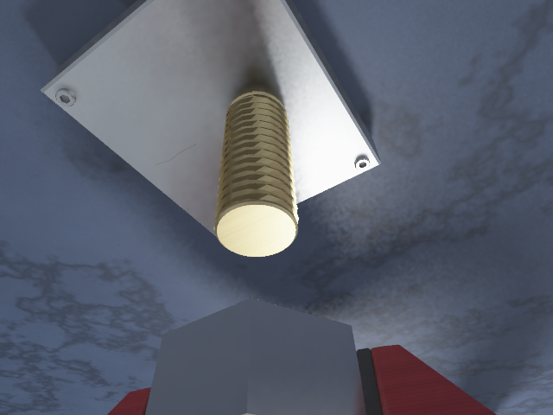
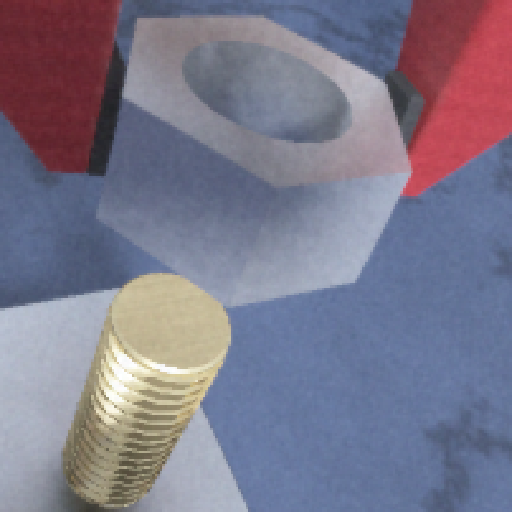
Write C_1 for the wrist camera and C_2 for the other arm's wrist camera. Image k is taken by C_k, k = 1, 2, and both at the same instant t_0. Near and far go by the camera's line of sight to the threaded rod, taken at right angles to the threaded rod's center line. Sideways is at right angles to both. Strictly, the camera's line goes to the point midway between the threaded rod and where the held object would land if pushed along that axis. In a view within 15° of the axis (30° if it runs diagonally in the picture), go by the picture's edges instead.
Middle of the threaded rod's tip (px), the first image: (256, 232)
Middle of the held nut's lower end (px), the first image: (261, 355)
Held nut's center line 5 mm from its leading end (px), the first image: (260, 382)
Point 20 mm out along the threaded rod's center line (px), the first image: (256, 310)
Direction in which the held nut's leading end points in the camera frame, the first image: [-0.02, -0.67, 0.74]
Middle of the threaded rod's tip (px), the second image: (172, 318)
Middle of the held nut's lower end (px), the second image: (230, 201)
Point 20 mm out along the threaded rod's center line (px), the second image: (209, 227)
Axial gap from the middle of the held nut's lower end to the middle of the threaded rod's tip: 28 mm
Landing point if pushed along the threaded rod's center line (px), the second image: (175, 335)
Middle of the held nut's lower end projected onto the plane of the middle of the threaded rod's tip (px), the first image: (260, 240)

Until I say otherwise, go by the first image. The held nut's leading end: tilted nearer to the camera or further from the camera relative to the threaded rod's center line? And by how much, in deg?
Further, 3°

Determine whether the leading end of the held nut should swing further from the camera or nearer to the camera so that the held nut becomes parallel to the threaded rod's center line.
Nearer

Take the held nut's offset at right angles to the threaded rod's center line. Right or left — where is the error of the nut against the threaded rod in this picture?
Right

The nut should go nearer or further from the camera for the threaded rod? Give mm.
Nearer, 3 mm.

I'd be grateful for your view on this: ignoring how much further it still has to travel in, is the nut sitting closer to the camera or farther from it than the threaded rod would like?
farther

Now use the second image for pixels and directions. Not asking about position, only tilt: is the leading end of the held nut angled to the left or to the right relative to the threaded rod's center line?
Right

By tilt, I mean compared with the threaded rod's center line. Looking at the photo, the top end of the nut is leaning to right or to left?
left
